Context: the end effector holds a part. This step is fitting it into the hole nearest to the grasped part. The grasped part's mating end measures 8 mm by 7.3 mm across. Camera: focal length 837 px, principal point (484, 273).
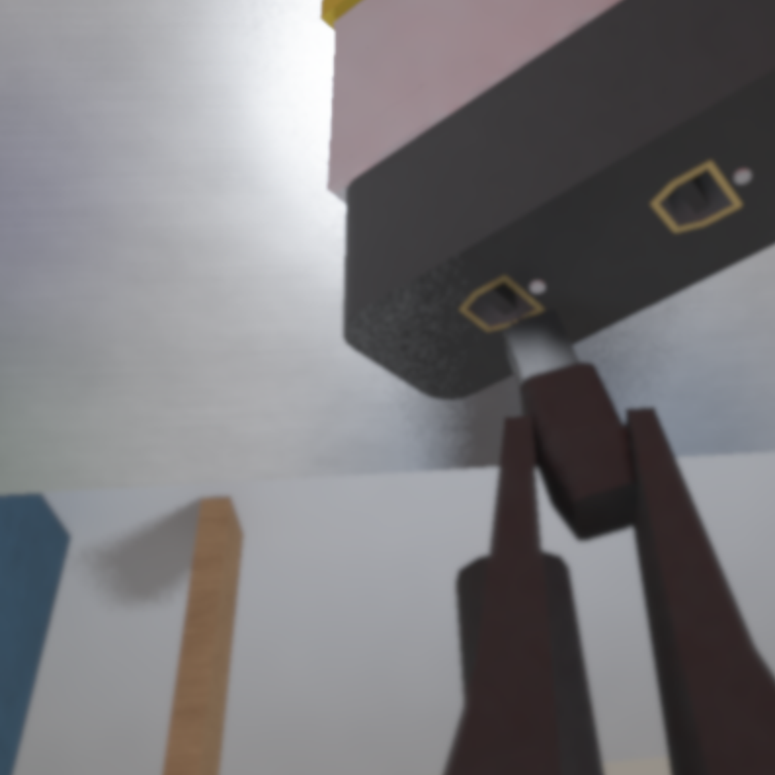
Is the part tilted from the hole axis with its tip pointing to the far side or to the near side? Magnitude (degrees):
far side, 6 degrees
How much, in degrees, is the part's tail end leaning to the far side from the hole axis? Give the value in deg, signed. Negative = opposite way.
-6
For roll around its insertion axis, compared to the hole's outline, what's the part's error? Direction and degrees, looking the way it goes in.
Clockwise 32°
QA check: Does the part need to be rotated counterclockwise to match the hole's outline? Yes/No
Yes
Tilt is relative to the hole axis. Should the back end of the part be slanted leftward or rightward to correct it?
It should be slanted leftward.
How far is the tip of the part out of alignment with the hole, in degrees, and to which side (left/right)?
10 degrees, left
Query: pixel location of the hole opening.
(499, 306)
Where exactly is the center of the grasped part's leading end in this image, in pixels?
(530, 334)
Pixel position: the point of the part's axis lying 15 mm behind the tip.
(565, 416)
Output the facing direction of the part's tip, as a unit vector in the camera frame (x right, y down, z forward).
[-0.25, -0.63, 0.73]
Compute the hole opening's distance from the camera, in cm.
11.9 cm
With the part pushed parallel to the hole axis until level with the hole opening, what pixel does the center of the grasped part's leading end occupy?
(525, 305)
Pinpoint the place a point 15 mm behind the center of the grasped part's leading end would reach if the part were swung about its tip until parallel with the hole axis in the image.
(546, 427)
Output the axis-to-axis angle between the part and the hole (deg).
11 degrees
